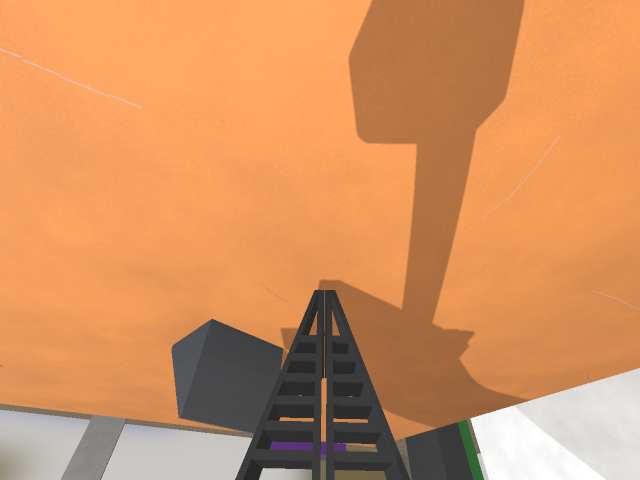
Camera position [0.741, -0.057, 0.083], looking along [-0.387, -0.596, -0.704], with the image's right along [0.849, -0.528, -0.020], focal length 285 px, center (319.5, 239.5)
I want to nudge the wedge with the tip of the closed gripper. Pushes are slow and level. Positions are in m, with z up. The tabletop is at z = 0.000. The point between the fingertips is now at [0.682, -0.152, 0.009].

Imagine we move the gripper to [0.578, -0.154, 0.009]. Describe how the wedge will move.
It slides, and turns counterclockwise by about 55° (seen from above).

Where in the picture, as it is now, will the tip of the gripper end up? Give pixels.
[178, 347]

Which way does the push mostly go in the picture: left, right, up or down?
left

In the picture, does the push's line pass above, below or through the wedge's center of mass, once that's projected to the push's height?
Above it
